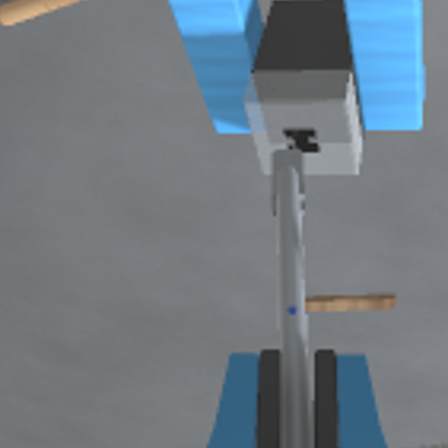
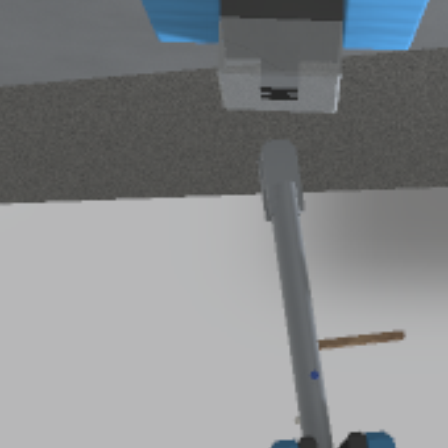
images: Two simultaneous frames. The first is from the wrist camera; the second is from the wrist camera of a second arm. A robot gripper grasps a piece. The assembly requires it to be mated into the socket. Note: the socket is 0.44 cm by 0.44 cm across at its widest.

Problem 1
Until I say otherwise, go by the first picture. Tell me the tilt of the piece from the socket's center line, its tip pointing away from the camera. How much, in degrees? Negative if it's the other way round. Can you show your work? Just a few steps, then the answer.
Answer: If it were straight, the piece would be seen about 46° from end-on
It's seen about 43° from end-on
Its rear end leans 46 - 43 = 3° toward the camera, so its tip points away from the camera
Final answer: 3
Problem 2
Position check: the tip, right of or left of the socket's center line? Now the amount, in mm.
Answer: 1.5 mm left
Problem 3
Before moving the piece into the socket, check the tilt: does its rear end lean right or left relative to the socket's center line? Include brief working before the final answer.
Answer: Tip at (286, 155)
30 mm back along its center line: (293, 357)
If it were straight, that would be at (241, 360)
The difference has a component of 50.2 px right
At about 9.77 px/mm, that's 50.2 / 9.77 = 5.1 mm
Its rear end leans asin(5.1 / 30) = 10° that way, so its tip points left
Final answer: right
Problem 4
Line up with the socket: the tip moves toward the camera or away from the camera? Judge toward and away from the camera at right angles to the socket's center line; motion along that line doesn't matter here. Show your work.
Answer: The first picture: tip at (286, 155), socket at (301, 140)
The second picture: tip at (274, 143), socket at (279, 93)
Let g be the gap along the axis, d the offset away from the first picture's camera, and s the offset to the right in the first picture
s ≈ -1.5 mm
In the first picture it looks 2.2 mm out along the axis: 0.71 g + 0.71 d + 0.01 s = 2.2
In the second picture it looks 5.5 mm out along the axis: 0.95 g + 0.3 d + 0.09 s = 5.5
Solving: g = 7.2 mm, d = -4.1 mm
Final answer: away
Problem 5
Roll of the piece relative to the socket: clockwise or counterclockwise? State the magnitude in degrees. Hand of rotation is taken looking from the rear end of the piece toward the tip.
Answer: Hard to tell from this view: probably between 32° clockwise and 5° counterclockwise. I'd look again from closer, or from another side.
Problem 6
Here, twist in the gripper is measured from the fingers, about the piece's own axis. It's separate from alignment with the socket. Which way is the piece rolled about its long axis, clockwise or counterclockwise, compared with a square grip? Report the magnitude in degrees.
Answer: Unclear from this view: probably between 9° clockwise and 28° counterclockwise. A closer look or another angle would help.
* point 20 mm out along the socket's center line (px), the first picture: (277, 257)
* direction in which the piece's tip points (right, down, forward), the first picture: [-0.03, -0.67, 0.74]
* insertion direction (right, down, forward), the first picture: [0.15, -0.69, 0.71]
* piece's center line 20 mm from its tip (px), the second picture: (299, 318)
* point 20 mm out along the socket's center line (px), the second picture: (271, 263)
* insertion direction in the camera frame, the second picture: [0.05, -0.98, 0.18]
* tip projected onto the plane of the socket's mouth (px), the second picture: (277, 82)
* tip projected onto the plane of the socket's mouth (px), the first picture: (295, 117)
